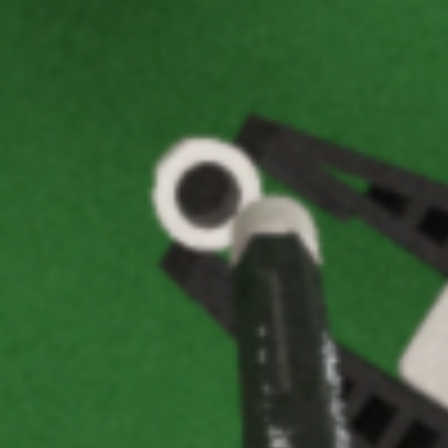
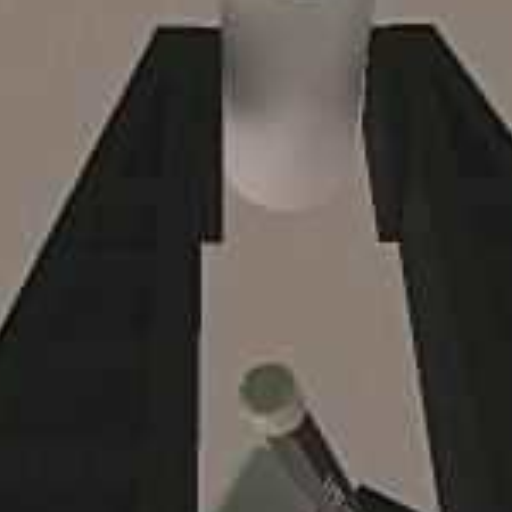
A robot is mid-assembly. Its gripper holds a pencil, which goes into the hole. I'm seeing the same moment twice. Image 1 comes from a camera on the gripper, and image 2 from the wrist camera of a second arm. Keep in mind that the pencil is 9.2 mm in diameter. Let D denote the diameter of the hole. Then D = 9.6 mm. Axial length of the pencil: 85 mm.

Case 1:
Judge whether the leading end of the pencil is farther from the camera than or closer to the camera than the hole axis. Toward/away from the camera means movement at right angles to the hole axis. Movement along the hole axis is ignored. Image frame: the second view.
Closer
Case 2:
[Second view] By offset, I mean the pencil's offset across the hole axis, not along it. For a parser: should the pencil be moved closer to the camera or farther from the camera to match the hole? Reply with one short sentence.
It should be moved farther from the camera.
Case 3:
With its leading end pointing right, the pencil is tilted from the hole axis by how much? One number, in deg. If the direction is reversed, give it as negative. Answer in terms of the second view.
-20
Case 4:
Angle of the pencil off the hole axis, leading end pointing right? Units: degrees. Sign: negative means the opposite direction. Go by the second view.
-20
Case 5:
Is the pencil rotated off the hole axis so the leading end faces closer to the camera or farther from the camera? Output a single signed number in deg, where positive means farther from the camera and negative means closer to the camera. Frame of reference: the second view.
+9
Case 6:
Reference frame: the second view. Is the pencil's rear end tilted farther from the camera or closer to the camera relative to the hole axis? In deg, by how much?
Closer, 9 deg
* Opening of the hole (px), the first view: (208, 195)
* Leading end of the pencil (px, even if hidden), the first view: (271, 231)
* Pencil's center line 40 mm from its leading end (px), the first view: (293, 428)
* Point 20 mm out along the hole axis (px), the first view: (213, 202)
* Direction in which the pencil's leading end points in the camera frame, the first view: [-0.05, -0.61, 0.79]
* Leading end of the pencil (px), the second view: (264, 385)
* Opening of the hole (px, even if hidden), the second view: (286, 154)
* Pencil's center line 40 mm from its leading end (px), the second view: (334, 502)
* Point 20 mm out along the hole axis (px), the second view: (281, 234)
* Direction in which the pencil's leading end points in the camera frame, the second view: [-0.32, -0.68, -0.66]
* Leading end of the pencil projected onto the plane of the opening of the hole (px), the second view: (275, 188)
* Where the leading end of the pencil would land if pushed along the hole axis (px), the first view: (240, 204)
